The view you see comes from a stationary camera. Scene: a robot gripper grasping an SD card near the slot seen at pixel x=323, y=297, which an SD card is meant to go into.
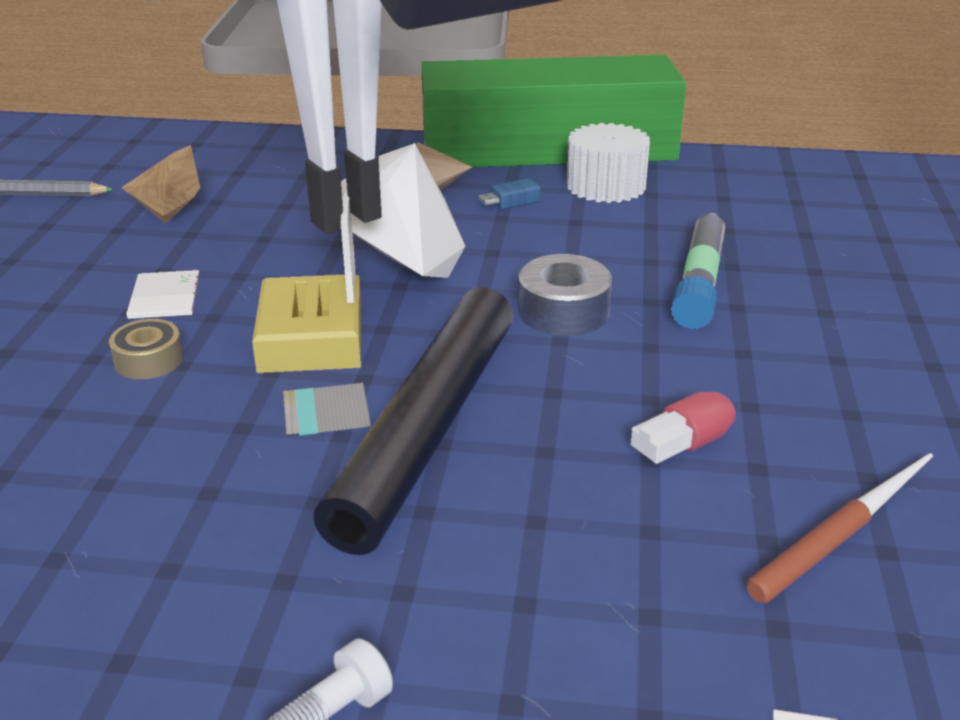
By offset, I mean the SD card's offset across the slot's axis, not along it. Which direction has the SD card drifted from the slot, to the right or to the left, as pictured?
It has drifted to the right.
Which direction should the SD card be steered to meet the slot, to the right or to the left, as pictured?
It should be steered to the left.
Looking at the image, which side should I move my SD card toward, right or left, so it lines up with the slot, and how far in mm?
Left, 11 mm
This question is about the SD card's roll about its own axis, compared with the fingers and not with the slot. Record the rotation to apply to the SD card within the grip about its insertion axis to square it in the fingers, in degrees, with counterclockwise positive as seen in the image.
+30°
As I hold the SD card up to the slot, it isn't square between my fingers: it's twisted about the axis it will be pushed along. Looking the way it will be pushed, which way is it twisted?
Clockwise
